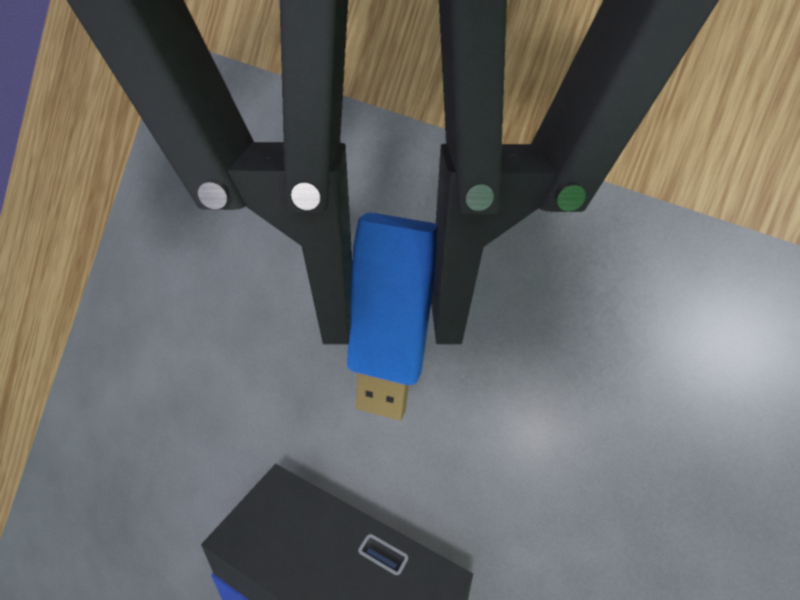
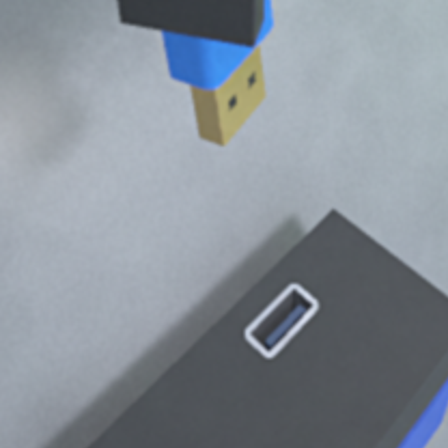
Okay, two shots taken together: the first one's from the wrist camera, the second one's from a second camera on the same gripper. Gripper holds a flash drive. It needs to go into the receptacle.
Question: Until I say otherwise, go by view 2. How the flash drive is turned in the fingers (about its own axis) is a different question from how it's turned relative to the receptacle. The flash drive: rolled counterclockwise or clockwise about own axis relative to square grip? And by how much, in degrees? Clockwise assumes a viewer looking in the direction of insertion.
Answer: 17 degrees clockwise
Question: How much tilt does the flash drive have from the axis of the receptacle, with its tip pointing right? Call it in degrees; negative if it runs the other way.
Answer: 8
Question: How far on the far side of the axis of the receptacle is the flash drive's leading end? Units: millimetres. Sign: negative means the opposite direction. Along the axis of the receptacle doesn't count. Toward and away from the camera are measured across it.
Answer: 1
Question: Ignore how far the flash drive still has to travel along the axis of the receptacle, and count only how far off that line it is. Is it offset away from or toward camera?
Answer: Away
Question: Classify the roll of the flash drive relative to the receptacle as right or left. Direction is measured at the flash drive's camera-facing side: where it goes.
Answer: right
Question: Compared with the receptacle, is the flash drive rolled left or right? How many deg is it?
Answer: 13 degrees right
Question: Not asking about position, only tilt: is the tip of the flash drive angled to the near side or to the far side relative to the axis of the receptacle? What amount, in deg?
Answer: 6 degrees to the near side
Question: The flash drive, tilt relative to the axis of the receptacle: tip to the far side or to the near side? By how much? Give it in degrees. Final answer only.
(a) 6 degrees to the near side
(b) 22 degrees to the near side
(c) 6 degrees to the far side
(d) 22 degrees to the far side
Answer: a
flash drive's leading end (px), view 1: x=380, y=410
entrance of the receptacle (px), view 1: x=383, y=554
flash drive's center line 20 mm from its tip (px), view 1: x=387, y=341
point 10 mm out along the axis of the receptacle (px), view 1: x=382, y=535
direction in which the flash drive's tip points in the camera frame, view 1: [-0.09, 0.90, 0.43]
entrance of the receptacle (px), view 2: x=282, y=319
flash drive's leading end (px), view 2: x=233, y=117
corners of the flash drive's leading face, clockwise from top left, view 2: x=241, y=89, x=267, y=97, x=224, y=148, x=198, y=139
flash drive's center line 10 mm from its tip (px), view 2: x=225, y=62
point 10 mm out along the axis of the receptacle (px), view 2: x=284, y=288
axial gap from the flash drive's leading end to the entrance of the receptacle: 51 mm
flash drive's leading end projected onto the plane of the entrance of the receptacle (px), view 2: x=229, y=308
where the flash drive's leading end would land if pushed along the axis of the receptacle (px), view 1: x=382, y=522
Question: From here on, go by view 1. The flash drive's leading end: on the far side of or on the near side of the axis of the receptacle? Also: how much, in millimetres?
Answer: 10 mm to the far side
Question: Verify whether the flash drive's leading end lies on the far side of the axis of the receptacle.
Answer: yes
